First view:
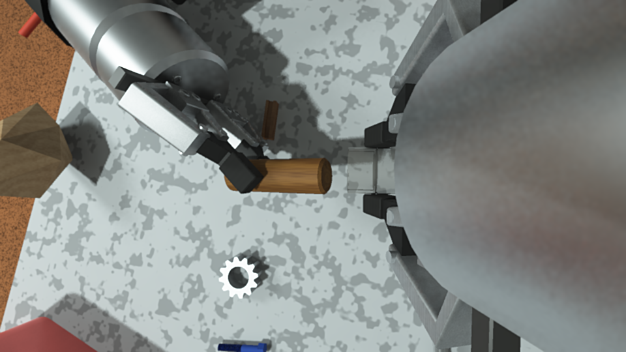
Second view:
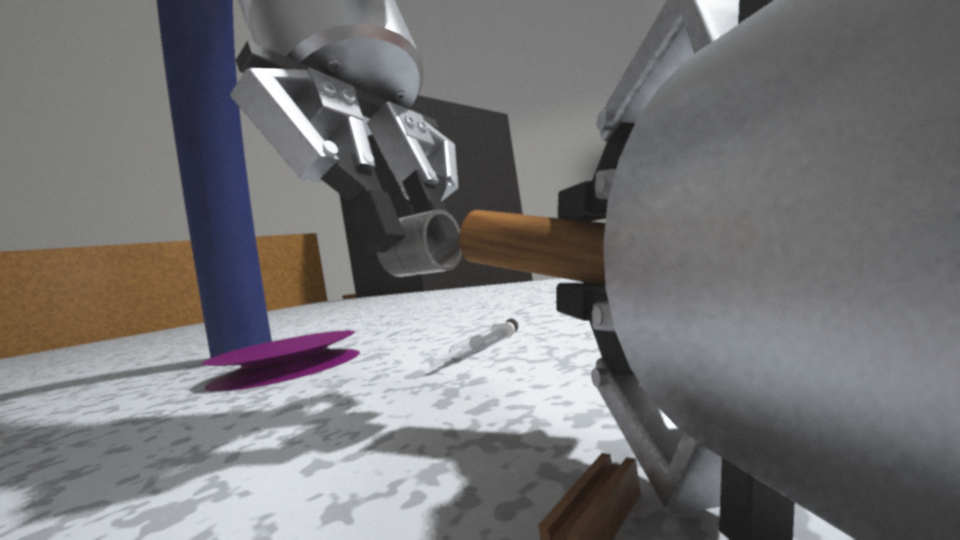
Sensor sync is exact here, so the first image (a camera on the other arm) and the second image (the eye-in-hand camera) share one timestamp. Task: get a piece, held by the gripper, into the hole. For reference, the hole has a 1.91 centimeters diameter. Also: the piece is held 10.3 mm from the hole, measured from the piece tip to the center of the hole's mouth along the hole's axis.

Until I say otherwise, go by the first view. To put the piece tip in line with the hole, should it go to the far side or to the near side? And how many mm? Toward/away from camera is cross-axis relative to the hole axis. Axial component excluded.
Far side, 0.2 mm
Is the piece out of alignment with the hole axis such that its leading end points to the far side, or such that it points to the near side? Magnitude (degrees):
Near side, 14.8 degrees
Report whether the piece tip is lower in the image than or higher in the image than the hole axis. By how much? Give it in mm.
Lower, 2.9 mm
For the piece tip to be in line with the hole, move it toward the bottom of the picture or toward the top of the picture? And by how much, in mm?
Up, 2.9 mm
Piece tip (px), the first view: (327, 176)
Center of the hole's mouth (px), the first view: (348, 170)
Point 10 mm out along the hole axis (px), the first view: (327, 170)
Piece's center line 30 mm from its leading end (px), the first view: (275, 175)
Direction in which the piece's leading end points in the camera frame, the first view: [0.92, 0.01, -0.40]
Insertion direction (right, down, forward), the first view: [0.99, 0.02, -0.15]
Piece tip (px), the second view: (472, 235)
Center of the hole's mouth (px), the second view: (444, 240)
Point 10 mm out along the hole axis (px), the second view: (466, 236)
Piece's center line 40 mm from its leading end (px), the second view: (581, 251)
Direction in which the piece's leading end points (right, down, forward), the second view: [-0.83, -0.16, 0.53]
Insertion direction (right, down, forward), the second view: [-0.83, 0.09, 0.55]
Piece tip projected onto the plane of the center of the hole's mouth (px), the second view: (449, 239)
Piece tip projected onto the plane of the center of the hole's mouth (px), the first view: (348, 176)
